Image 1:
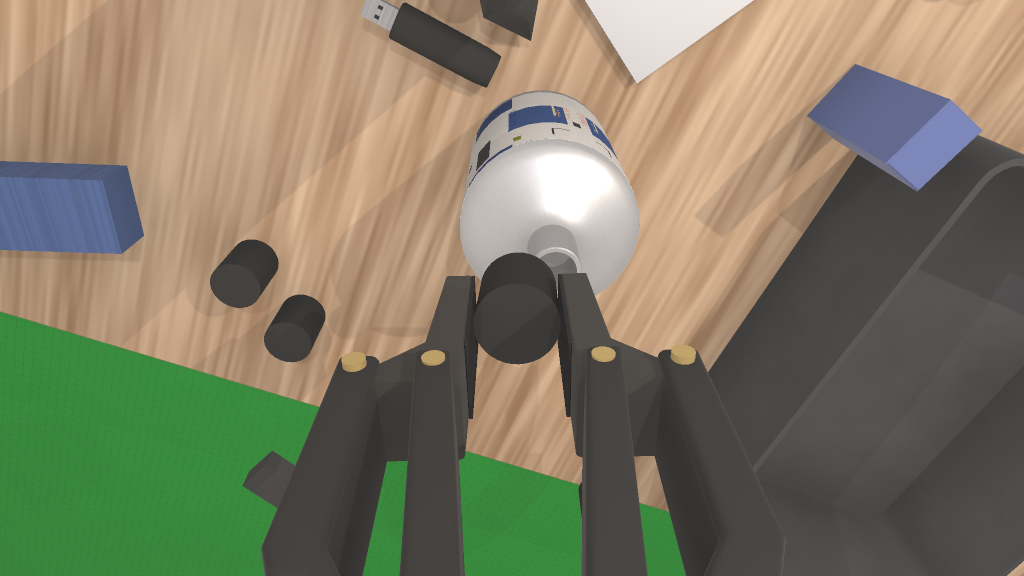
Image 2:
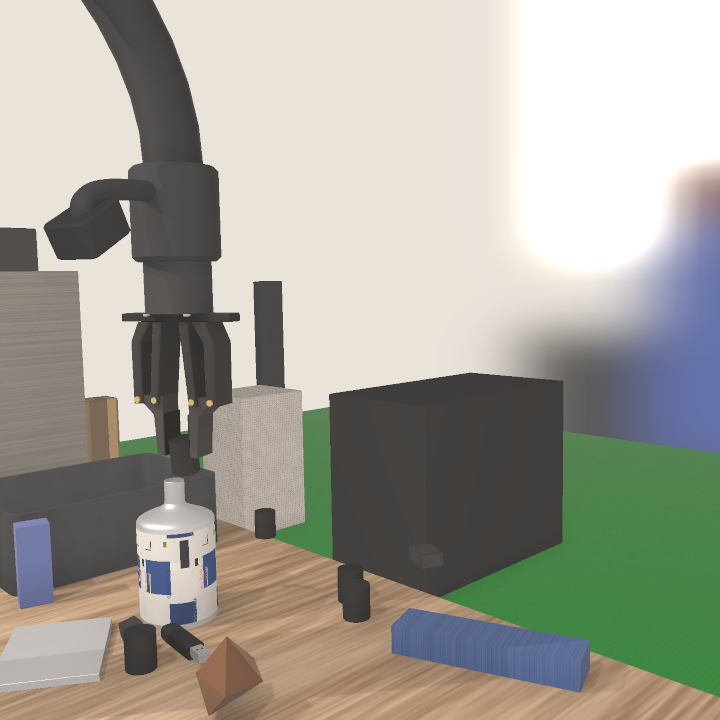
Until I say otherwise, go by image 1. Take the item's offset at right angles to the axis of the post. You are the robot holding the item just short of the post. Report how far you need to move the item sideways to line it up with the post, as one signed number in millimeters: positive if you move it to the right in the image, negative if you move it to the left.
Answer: +10 mm

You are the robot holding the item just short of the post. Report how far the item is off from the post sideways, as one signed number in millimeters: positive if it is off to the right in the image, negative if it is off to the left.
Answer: -10 mm

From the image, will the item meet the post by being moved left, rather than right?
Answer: No

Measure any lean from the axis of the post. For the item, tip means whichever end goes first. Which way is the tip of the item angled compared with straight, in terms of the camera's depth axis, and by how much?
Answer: Away from the camera, 8°
